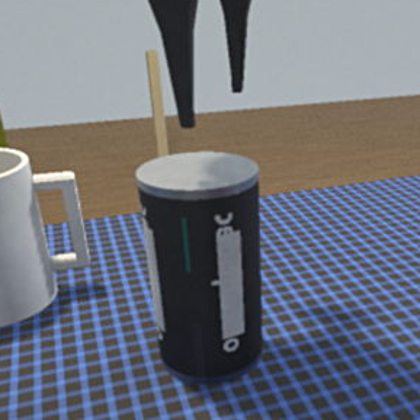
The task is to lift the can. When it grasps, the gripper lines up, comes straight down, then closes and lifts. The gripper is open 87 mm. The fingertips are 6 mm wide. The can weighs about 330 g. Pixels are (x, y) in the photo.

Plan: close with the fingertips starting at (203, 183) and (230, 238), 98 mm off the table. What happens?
It's held firmly, and lifts cleanly.
